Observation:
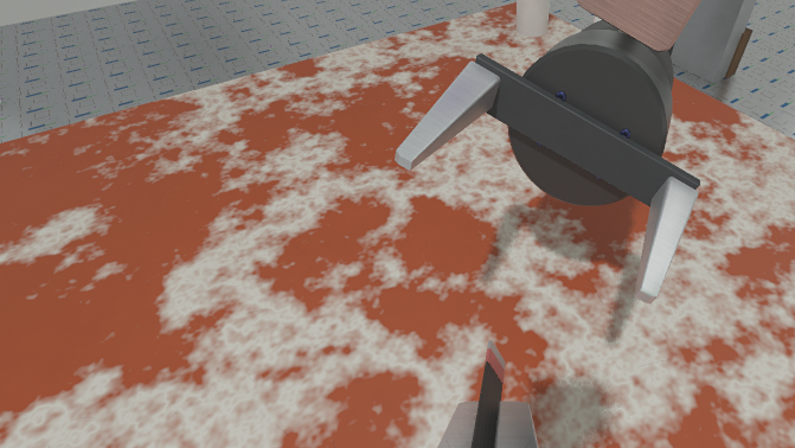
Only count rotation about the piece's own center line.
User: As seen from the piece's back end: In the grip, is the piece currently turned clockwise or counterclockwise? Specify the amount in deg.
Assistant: 27° counterclockwise

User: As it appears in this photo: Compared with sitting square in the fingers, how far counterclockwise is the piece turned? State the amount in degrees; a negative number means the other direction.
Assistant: 27

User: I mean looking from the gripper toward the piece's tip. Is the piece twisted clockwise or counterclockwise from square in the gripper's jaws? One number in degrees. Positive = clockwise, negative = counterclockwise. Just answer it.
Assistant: -27
